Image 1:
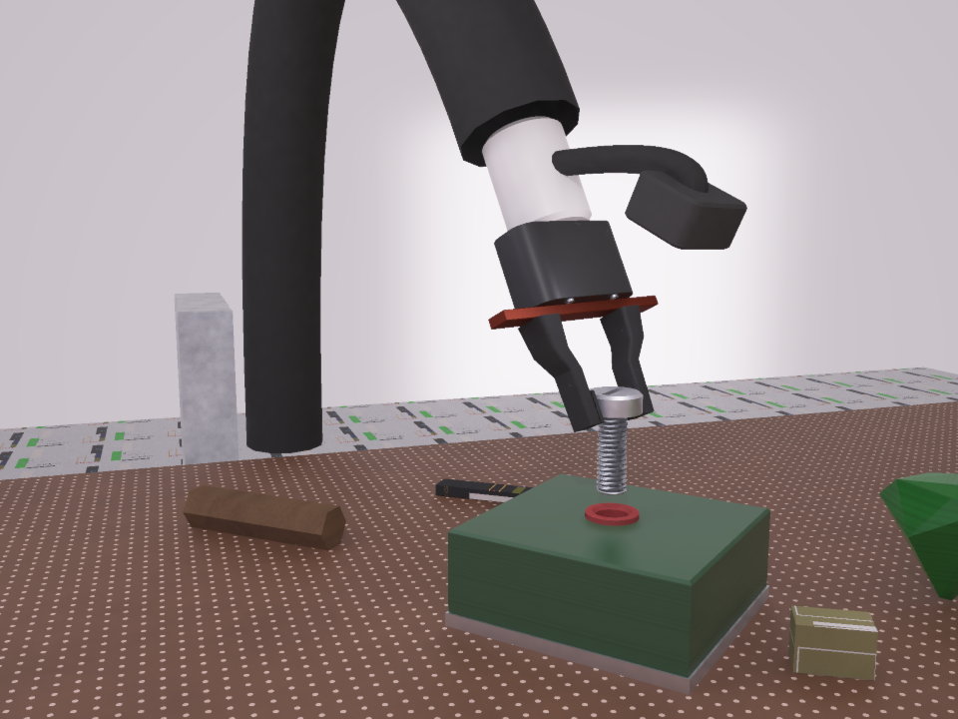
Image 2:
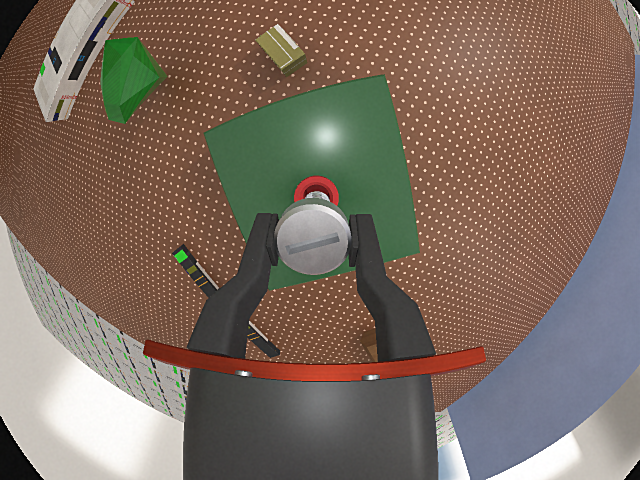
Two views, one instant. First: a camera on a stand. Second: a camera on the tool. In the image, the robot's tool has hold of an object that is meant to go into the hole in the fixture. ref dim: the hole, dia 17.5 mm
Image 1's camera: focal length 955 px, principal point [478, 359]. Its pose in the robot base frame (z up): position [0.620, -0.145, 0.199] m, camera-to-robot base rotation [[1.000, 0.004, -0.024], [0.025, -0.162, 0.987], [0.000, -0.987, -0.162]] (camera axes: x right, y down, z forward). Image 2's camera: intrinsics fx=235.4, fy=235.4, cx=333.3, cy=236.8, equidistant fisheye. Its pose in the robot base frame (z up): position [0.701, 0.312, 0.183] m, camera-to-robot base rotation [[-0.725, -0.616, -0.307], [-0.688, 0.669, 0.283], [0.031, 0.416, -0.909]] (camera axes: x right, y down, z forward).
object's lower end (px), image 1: [611, 490]
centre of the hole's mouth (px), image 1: [612, 511]
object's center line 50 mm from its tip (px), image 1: [613, 398]
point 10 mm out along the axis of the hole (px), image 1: [612, 492]
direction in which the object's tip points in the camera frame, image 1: [0.00, 0.99, 0.16]
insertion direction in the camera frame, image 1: [0.00, 0.99, 0.16]
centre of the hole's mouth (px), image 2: [316, 198]
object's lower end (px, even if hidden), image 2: [317, 203]
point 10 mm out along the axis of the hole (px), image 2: [315, 202]
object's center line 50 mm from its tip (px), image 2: [312, 239]
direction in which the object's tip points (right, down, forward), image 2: [-0.03, -0.42, 0.91]
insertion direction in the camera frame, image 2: [-0.03, -0.42, 0.91]
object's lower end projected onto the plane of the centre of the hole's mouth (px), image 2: [317, 198]
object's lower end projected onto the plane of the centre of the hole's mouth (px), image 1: [610, 511]
